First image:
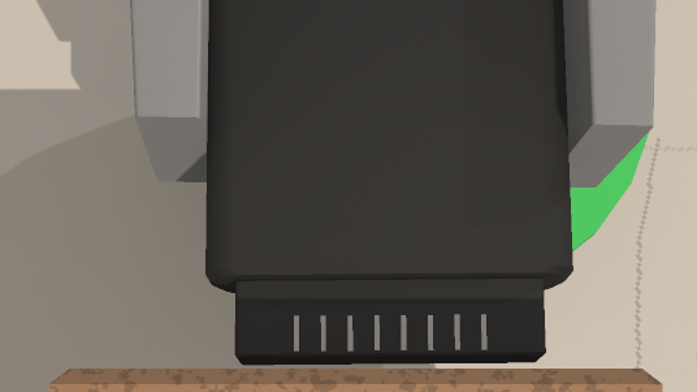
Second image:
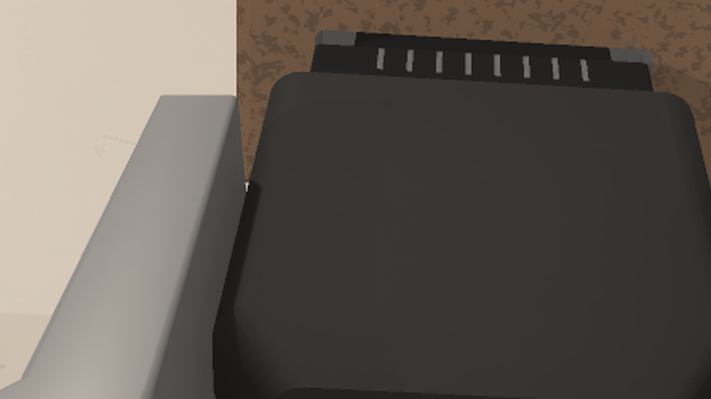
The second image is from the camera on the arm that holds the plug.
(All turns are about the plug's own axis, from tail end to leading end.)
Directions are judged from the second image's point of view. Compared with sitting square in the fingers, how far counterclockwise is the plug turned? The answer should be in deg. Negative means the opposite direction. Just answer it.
-4
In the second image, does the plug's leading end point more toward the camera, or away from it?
Away
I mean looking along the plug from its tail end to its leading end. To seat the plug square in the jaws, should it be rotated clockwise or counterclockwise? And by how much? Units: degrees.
Counterclockwise, 4 deg
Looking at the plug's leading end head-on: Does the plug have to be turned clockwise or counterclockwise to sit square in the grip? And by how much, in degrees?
Clockwise, 4 deg
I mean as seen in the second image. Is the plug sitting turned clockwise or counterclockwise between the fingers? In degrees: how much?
Clockwise, 4 deg
